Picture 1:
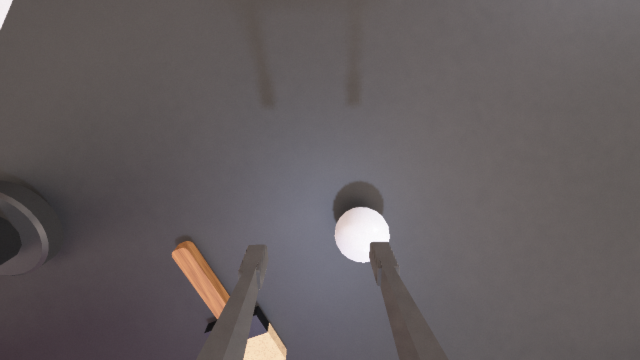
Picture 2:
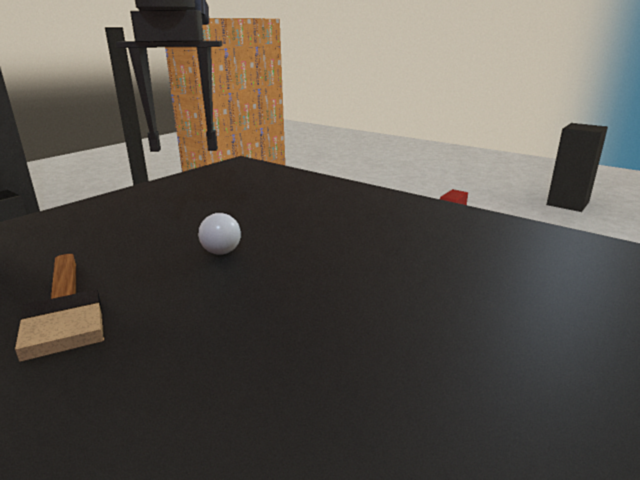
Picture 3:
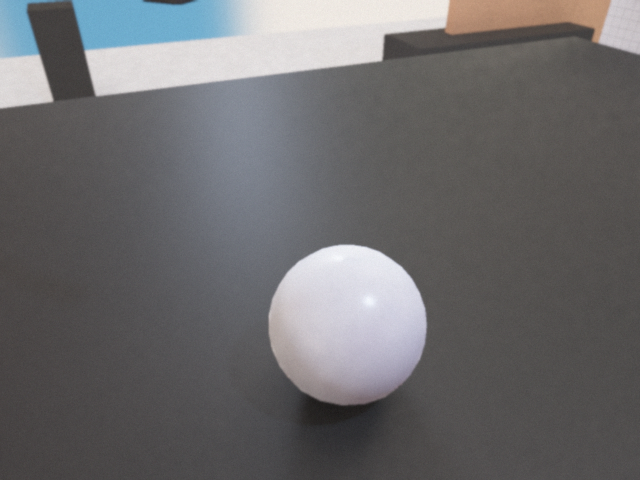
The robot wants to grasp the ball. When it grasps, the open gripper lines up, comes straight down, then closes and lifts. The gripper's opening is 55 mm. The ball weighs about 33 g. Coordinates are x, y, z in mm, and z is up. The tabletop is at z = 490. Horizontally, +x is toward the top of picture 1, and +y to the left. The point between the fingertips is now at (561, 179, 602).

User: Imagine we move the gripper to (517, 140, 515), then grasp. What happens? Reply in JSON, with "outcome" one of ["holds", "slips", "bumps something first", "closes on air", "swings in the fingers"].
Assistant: {"outcome": "holds"}
